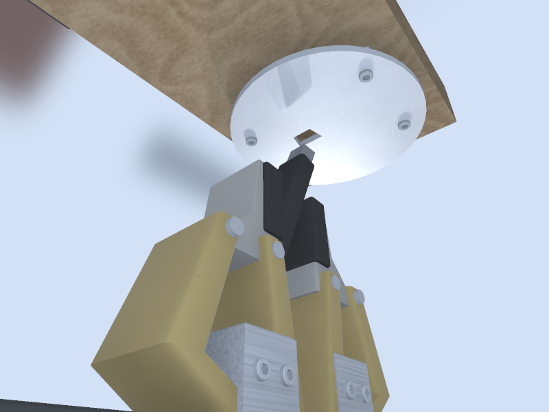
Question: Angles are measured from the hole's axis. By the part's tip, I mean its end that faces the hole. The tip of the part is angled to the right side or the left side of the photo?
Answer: It is angled to the right side.
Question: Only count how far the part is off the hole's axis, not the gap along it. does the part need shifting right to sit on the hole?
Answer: yes
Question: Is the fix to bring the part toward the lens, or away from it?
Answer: Toward the lens, 1.0 mm.
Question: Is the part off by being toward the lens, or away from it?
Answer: Away from the lens, 1.0 mm.
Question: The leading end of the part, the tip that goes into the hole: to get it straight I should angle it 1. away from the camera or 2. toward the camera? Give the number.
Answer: 2
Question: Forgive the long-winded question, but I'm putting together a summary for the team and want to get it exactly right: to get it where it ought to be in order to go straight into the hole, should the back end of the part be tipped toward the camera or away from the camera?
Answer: Away
